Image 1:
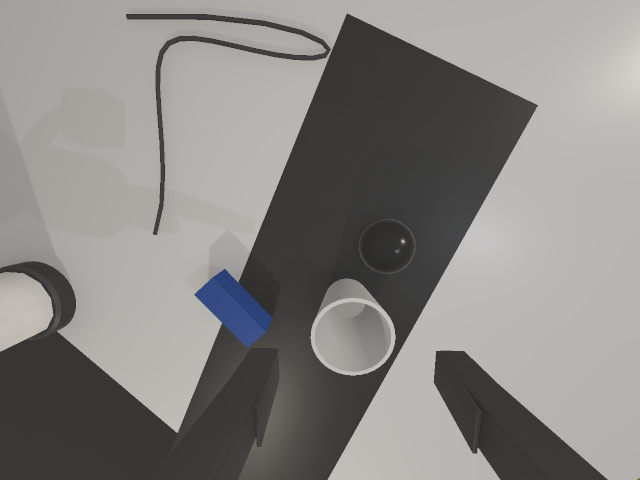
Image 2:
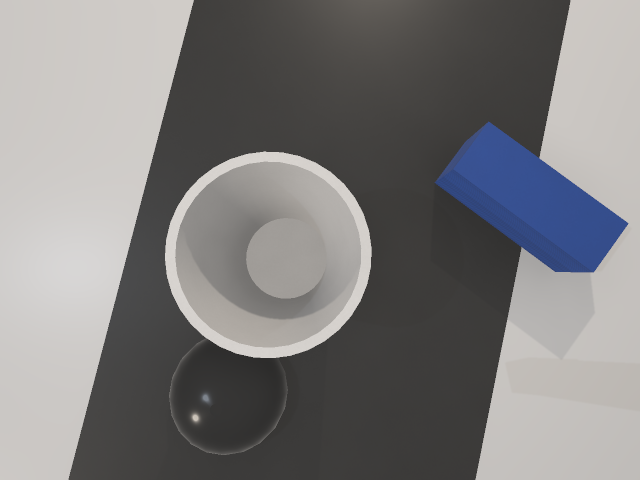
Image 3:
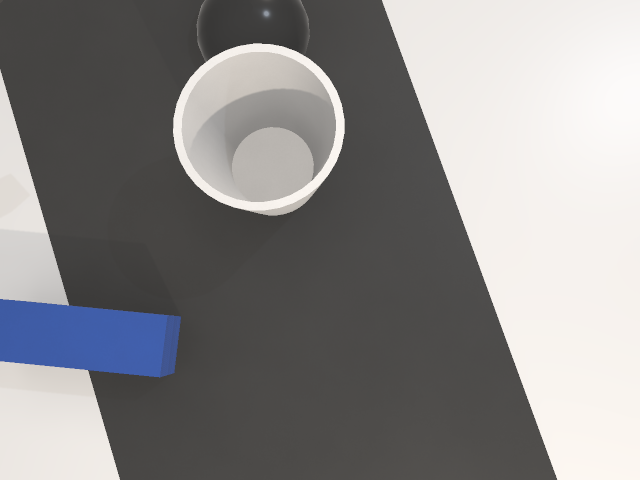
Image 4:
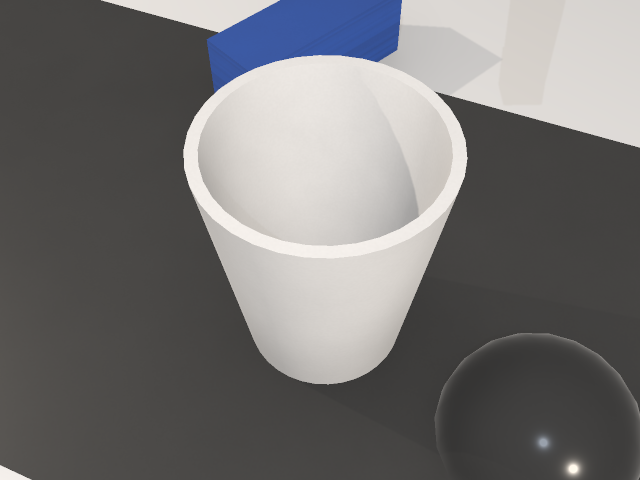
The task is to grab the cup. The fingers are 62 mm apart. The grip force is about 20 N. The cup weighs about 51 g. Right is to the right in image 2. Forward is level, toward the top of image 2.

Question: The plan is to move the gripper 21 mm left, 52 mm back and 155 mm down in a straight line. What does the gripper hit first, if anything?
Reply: Nothing
